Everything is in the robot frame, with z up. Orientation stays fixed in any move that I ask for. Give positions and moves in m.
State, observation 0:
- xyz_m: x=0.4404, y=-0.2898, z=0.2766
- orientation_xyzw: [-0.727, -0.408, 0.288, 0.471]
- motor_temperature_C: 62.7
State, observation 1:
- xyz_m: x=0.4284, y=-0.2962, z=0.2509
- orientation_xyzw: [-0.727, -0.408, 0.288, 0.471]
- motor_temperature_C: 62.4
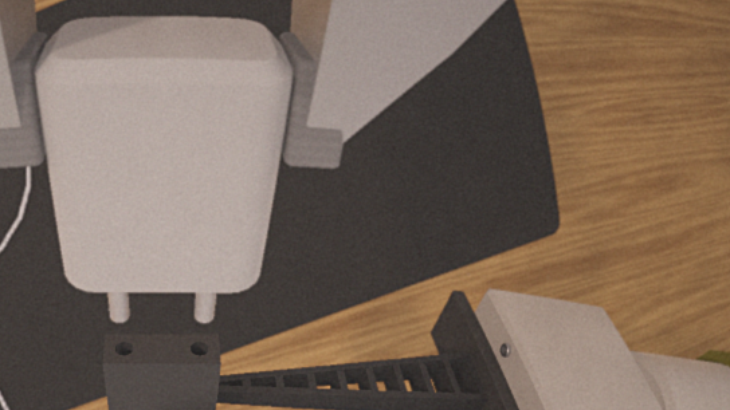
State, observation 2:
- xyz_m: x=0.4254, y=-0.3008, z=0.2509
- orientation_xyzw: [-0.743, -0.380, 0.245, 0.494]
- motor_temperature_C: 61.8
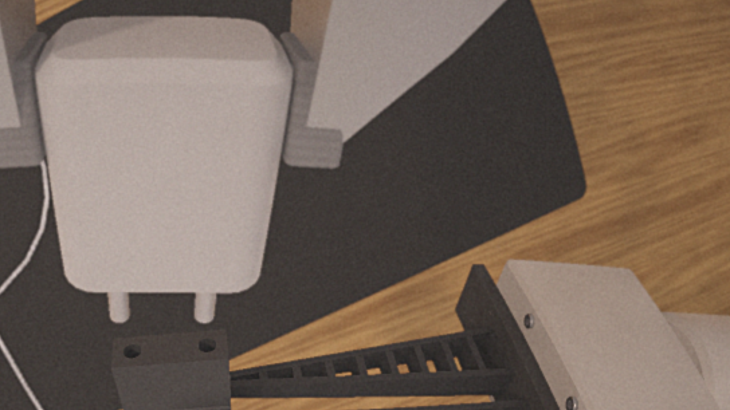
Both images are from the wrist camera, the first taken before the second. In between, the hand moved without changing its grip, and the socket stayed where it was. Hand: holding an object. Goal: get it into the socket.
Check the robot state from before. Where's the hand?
x=0.4254, y=-0.3008, z=0.2509
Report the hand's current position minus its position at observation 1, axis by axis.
x=-0.0030, y=-0.0046, z=0.0000
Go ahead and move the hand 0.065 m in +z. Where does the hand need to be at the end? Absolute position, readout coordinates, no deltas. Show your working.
Now at x=0.4254, y=-0.3008, z=0.2509
Move by x=0.0000, y=0.0000, z=0.0650
x: 0.4254 + 0.0000 = 0.4254
y: -0.3008 + 0.0000 = -0.3008
z: 0.2509 + 0.0650 = 0.3159
So: x=0.4254, y=-0.3008, z=0.3159
